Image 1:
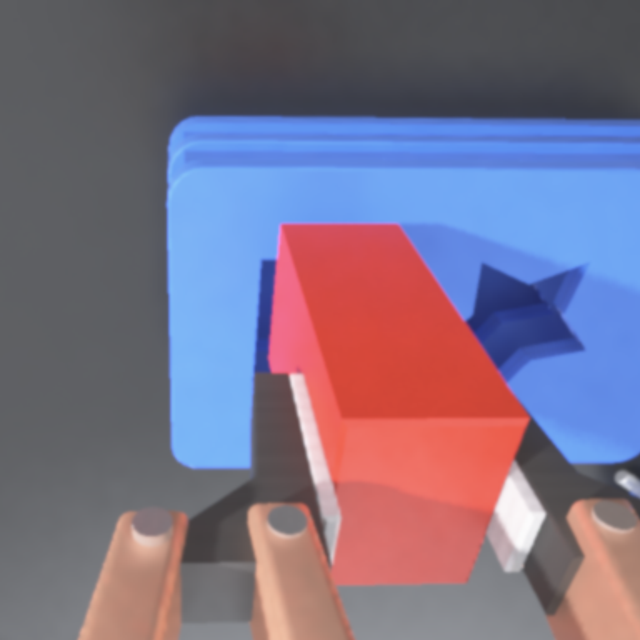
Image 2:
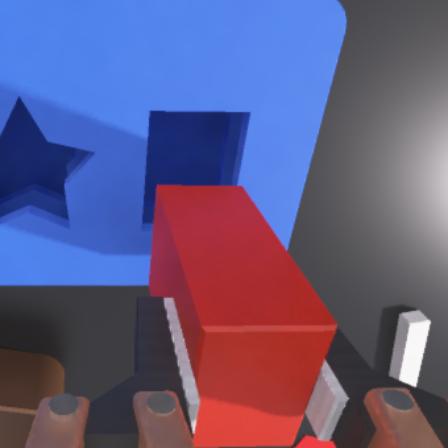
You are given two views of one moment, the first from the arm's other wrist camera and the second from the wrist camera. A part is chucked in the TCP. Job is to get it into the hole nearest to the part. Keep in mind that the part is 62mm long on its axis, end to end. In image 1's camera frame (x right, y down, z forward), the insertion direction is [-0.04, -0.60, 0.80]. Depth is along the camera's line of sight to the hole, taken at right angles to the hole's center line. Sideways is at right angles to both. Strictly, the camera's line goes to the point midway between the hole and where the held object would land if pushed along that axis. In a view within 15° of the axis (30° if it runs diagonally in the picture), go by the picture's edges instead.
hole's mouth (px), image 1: (314, 329)
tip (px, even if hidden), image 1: (329, 293)
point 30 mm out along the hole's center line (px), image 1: (339, 409)
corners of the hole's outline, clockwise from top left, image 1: (261, 259), (384, 259), (360, 389), (251, 390)
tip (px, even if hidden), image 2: (192, 236)
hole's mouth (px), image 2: (192, 175)
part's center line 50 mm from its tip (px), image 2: (236, 352)
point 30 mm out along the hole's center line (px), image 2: (215, 221)
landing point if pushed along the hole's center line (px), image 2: (186, 222)
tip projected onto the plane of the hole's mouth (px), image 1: (321, 272)
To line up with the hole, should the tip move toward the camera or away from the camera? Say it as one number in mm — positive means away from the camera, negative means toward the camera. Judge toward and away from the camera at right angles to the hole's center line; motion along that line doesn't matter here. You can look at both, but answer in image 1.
13.0
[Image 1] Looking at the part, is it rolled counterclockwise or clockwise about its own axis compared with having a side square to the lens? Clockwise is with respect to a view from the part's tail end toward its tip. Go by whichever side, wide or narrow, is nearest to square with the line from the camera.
clockwise
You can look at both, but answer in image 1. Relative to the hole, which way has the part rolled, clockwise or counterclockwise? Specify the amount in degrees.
0.0 deg
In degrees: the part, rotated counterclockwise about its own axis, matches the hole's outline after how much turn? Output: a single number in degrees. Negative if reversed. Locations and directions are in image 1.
0.0
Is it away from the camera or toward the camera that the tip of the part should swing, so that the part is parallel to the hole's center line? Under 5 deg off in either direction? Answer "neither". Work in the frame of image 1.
neither
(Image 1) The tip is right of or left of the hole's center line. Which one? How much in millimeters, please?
right, 5.5 mm
